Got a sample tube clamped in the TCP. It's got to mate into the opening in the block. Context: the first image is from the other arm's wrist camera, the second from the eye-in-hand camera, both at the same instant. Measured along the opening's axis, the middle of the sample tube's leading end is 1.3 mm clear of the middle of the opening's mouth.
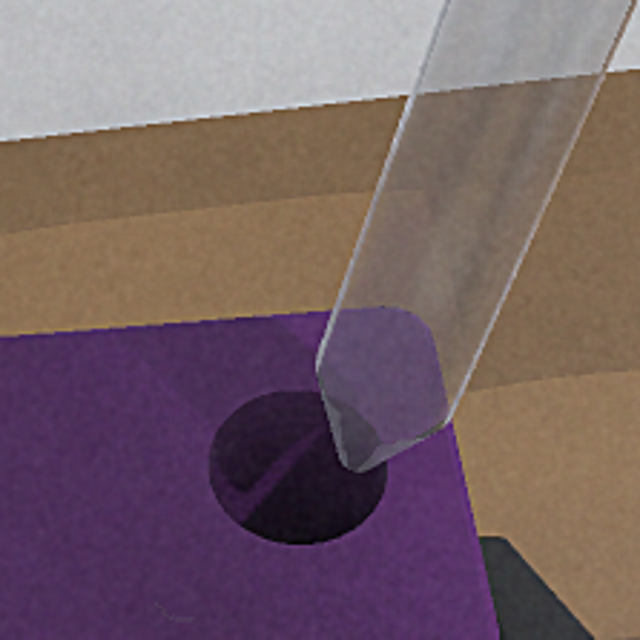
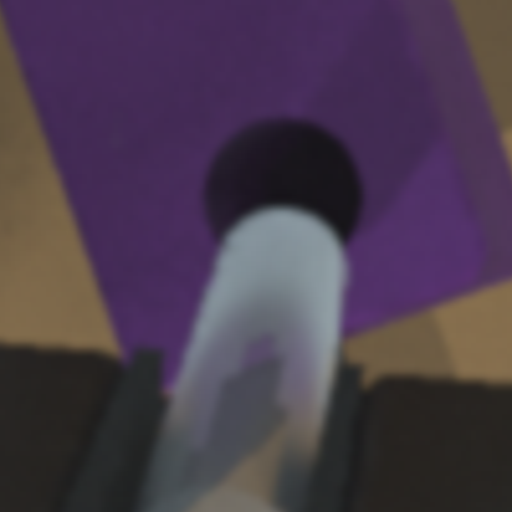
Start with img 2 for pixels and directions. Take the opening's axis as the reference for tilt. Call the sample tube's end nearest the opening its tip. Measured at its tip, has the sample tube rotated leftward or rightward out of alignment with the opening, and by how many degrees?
Leftward, 5°
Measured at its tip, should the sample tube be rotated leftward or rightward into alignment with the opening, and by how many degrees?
Rightward, 5°
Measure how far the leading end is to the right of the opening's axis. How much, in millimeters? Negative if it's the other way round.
+0.4
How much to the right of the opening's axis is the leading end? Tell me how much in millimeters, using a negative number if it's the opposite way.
+0.4
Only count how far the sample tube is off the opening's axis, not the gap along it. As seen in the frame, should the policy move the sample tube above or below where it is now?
Above
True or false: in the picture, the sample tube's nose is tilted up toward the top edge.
True
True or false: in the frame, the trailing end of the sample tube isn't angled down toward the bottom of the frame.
False
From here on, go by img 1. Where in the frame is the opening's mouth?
x=297, y=464
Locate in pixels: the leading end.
x=355, y=457
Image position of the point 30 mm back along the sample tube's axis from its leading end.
x=506, y=80
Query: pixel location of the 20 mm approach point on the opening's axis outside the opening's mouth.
x=293, y=236
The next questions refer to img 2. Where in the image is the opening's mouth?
x=282, y=196
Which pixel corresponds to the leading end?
x=286, y=247
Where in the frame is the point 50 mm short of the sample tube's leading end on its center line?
x=236, y=469
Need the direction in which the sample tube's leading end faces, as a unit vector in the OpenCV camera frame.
[-0.03, -0.19, 0.98]
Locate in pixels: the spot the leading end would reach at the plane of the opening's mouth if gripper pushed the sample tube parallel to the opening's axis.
x=289, y=247
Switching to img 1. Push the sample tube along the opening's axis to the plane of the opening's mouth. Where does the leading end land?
x=355, y=470
